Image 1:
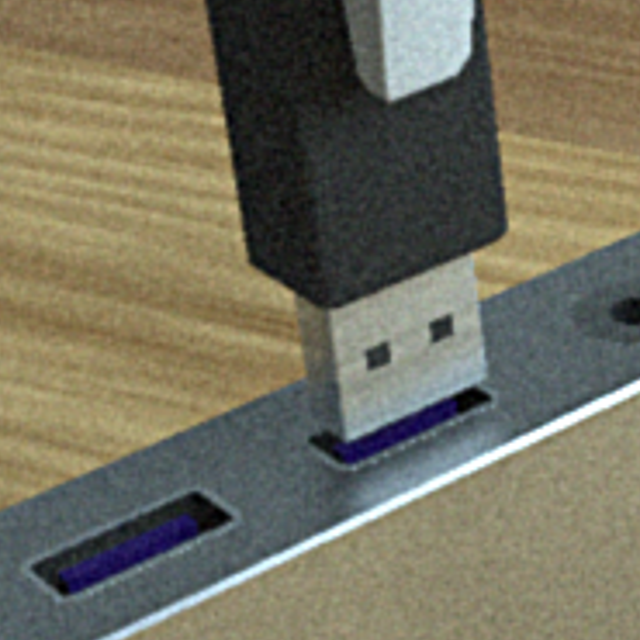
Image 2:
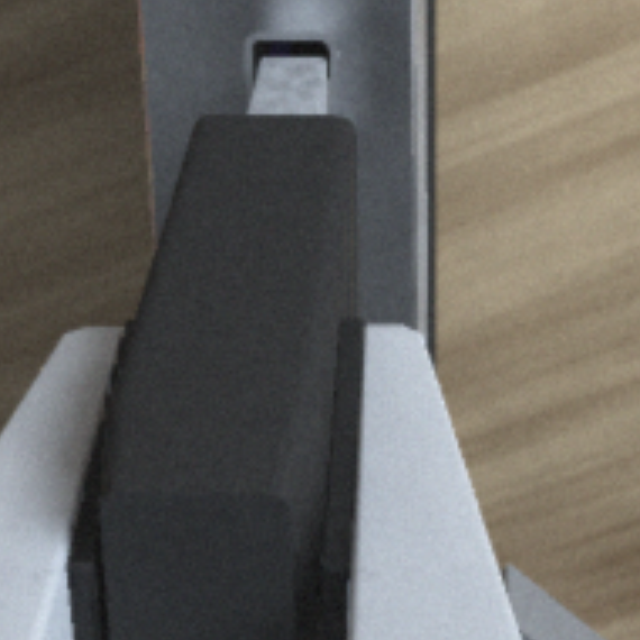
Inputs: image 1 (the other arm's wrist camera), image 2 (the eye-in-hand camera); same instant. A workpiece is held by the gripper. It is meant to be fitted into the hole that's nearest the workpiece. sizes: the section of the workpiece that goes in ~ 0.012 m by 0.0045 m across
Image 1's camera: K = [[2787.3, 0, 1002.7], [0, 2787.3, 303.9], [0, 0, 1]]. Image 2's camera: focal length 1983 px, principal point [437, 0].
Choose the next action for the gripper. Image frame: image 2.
It's lined up and straight, so slide it straight in.
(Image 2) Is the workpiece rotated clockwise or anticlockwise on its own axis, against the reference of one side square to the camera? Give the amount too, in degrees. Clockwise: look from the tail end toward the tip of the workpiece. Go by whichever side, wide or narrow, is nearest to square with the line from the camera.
Anticlockwise, 12°
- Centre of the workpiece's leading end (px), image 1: [401, 400]
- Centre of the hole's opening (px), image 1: [401, 419]
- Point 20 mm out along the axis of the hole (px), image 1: [367, 171]
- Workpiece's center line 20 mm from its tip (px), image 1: [366, 148]
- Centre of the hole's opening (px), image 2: [293, 124]
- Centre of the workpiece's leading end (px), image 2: [296, 136]
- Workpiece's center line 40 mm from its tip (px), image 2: [223, 500]
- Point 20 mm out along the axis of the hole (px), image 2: [264, 274]
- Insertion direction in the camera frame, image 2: [0.02, -0.39, 0.92]
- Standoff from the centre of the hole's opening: 1.8 mm
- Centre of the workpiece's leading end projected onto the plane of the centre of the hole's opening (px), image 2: [298, 124]
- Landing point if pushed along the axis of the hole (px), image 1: [404, 421]
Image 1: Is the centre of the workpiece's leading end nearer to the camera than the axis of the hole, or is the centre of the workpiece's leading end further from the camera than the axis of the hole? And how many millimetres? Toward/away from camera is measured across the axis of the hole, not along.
Nearer, 0.3 mm
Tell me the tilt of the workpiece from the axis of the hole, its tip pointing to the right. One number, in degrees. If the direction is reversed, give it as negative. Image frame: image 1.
0
